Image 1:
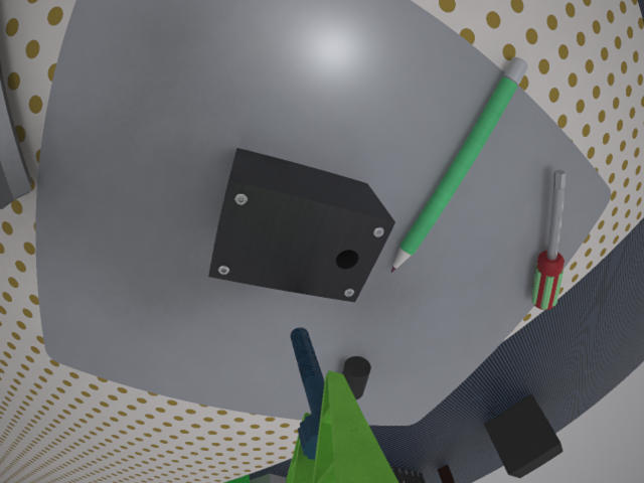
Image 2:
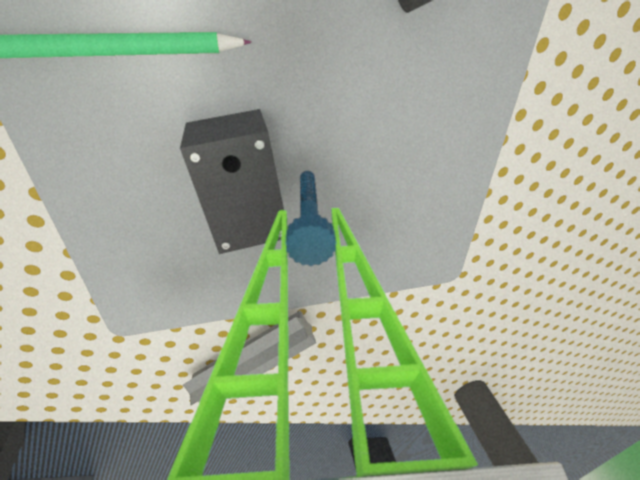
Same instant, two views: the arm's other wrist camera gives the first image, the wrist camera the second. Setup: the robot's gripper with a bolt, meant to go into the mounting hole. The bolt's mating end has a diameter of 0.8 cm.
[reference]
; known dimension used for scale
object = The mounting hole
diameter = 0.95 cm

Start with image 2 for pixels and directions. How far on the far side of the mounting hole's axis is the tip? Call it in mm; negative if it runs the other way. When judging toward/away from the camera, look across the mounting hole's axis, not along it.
13
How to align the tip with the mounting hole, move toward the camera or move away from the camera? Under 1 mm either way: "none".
Toward
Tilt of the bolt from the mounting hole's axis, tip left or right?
Right
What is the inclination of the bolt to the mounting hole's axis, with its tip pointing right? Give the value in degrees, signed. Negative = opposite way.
10
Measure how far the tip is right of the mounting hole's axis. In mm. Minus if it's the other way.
35
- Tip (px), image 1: (299, 334)
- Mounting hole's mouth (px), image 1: (347, 259)
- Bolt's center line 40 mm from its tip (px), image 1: (320, 403)
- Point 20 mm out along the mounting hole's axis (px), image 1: (359, 291)
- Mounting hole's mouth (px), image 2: (231, 164)
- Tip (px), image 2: (307, 177)
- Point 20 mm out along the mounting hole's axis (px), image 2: (232, 181)
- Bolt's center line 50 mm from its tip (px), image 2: (310, 234)
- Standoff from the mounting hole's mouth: 10 mm
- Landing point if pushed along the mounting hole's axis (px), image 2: (303, 169)
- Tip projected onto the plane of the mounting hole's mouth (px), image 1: (296, 317)
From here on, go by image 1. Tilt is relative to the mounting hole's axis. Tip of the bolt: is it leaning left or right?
Left.
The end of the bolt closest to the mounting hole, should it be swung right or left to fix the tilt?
It should be swung right.
